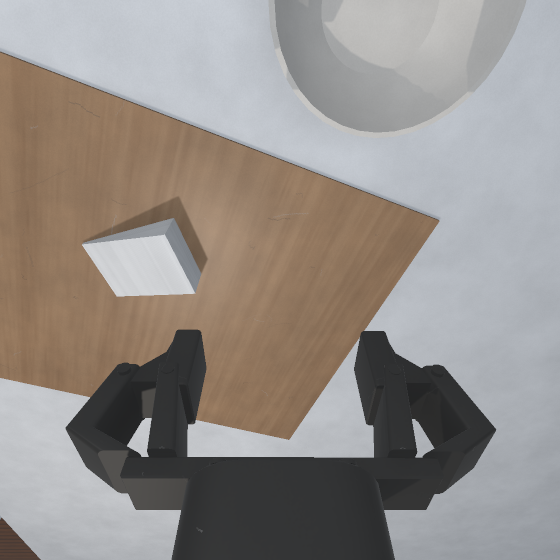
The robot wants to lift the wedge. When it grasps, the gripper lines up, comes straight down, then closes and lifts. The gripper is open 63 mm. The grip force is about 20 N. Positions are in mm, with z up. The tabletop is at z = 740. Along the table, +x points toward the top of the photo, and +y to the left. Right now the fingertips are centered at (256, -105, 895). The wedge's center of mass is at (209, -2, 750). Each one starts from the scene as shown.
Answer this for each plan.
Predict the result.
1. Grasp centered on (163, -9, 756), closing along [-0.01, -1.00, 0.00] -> The fingers miss it, and close on air.
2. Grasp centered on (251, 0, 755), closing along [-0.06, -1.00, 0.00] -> It slips out as the fingers close.
